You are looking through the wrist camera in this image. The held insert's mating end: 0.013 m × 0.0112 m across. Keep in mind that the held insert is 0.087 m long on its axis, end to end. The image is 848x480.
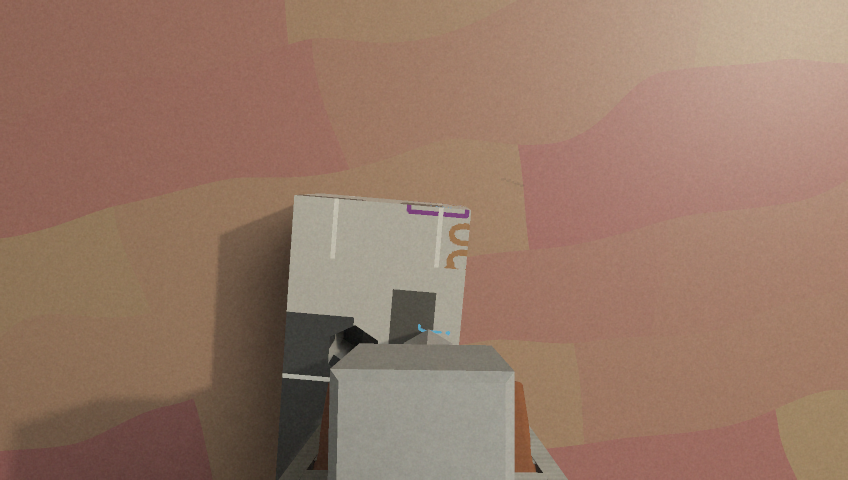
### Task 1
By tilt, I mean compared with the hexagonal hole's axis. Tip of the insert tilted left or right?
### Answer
Right
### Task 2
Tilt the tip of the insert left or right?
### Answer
Left
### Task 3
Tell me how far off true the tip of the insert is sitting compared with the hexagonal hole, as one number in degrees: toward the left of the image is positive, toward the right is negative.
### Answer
-2°
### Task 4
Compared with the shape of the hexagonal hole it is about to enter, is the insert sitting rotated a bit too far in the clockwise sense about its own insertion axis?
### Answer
No
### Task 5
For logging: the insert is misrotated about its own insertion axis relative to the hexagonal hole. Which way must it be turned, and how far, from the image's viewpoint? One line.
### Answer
clockwise 4 degrees
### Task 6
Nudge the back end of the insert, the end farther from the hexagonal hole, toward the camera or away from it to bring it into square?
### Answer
Away from it
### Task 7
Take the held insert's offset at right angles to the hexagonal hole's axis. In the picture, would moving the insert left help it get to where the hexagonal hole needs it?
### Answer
Yes
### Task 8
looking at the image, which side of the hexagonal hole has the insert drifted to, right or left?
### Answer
right
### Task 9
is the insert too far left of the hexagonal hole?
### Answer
no
